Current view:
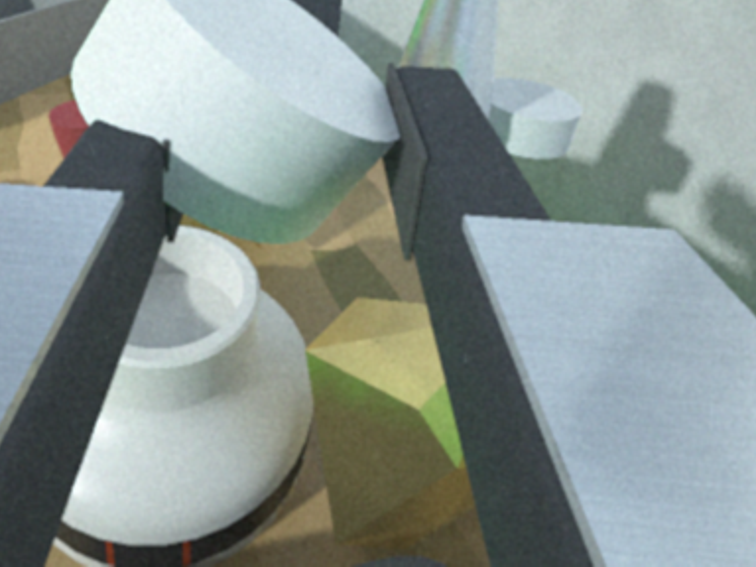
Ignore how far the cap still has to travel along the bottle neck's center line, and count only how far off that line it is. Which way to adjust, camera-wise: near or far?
Far.
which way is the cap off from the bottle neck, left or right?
right
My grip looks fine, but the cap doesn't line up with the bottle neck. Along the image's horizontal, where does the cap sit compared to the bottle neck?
To the right of it.
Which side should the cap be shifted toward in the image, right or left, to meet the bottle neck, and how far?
Left, 9.1 mm
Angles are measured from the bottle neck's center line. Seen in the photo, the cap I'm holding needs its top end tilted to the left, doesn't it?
Yes
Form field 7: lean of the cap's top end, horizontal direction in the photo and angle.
Right, 30.9°
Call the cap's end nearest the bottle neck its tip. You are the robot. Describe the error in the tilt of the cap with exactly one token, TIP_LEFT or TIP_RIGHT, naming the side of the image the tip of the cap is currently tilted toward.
TIP_LEFT
